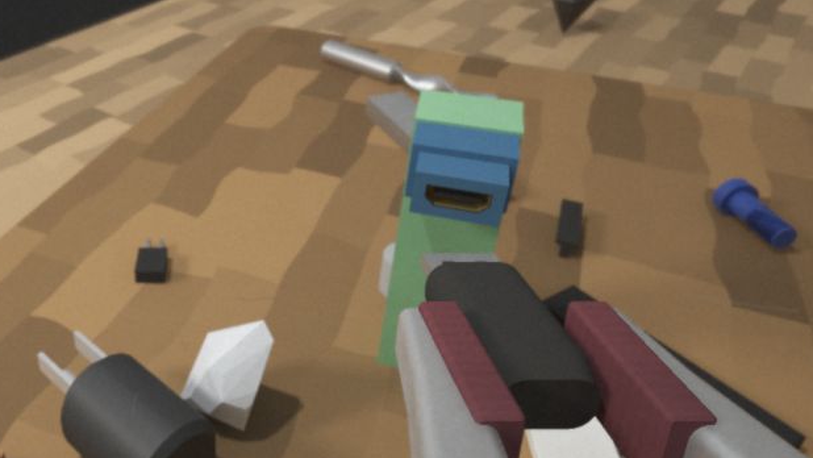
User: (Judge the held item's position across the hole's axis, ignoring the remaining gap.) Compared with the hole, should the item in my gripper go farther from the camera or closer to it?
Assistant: It should go farther from the camera.
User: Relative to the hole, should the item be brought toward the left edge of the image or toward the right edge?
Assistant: It should be brought toward the left edge.
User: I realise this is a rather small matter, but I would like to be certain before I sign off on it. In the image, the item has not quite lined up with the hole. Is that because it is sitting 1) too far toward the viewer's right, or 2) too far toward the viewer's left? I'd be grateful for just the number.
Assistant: 1
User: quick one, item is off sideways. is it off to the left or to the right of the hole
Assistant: to the right
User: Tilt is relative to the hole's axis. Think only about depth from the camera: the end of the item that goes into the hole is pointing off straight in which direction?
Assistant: Away from the camera
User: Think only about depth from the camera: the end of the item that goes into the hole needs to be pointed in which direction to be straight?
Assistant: Toward the camera
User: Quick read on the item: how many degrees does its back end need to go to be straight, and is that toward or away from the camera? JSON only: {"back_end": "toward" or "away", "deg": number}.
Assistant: {"back_end": "away", "deg": 9.9}
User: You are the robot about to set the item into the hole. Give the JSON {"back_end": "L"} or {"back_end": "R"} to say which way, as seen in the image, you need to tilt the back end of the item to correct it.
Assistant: {"back_end": "L"}
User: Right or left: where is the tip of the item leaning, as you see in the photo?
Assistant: left
